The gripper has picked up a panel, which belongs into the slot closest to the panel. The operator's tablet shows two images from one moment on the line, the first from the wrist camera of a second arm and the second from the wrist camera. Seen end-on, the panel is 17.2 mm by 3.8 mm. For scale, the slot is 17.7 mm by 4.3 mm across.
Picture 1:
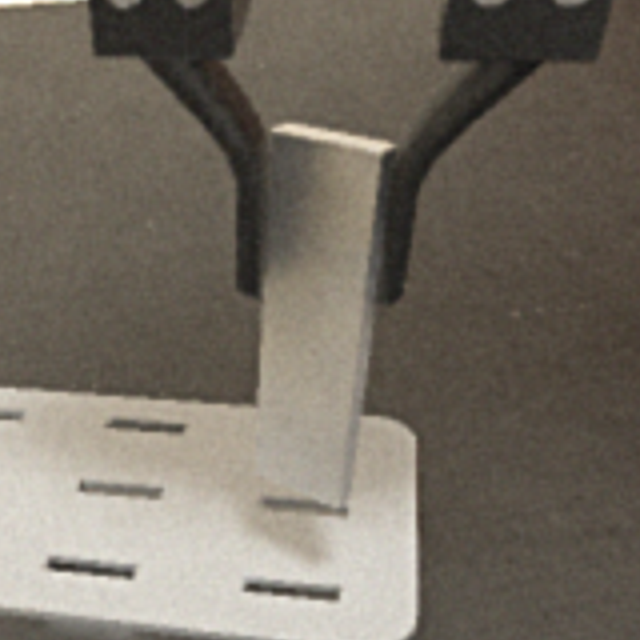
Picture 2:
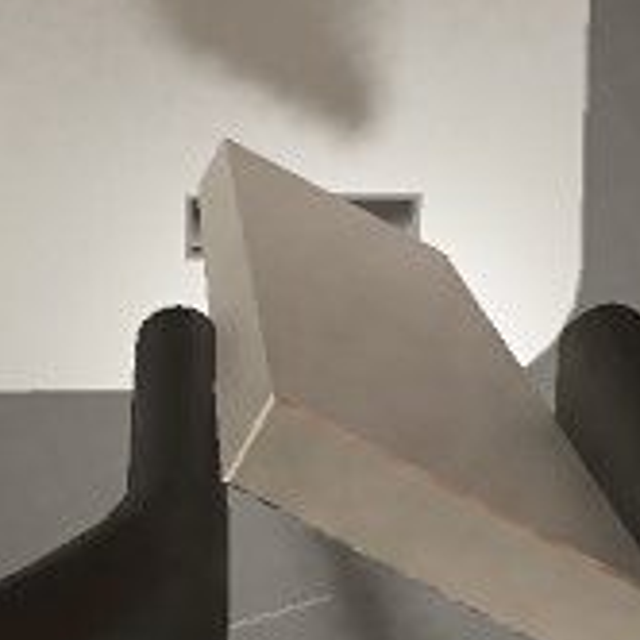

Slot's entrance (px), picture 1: (292, 587)
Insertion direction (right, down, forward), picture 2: [0.00, -0.12, 0.99]
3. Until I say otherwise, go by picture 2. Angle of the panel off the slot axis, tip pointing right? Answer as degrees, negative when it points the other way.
0
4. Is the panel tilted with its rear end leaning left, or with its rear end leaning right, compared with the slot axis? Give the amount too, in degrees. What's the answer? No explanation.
0 degrees
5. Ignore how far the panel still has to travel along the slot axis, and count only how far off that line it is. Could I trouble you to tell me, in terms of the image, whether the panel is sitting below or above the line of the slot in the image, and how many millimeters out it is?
Above, 4.8 mm
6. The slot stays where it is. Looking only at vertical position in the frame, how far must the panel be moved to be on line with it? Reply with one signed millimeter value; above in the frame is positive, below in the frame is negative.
-4.8 mm
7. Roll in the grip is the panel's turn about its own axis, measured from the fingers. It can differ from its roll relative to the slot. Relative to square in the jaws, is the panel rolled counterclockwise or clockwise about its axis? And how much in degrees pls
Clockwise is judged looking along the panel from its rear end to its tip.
Clockwise, 28 degrees
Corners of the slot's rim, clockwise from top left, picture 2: (191, 200), (414, 199), (413, 252), (191, 253)
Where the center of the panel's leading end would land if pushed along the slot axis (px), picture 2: (302, 167)
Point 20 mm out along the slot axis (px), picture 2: (322, 289)
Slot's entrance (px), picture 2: (302, 226)
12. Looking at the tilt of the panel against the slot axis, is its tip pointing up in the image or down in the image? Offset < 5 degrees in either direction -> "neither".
neither
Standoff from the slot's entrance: 19.4 mm
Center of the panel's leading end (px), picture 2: (321, 218)
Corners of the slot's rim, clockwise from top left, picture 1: (246, 574), (341, 584), (340, 600), (243, 589)
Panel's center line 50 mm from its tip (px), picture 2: (424, 472)
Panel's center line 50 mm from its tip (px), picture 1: (327, 195)
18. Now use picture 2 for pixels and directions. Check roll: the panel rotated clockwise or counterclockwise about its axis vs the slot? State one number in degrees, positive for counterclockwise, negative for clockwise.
-28
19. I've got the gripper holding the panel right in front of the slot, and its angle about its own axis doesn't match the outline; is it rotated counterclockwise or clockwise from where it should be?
It's rotated 28° clockwise from where it should be.
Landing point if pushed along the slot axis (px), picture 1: (294, 570)
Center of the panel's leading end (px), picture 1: (301, 486)
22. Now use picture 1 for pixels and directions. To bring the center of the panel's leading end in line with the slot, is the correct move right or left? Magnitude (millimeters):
Left, 0.2 mm
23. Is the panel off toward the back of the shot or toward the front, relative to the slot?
Toward the back
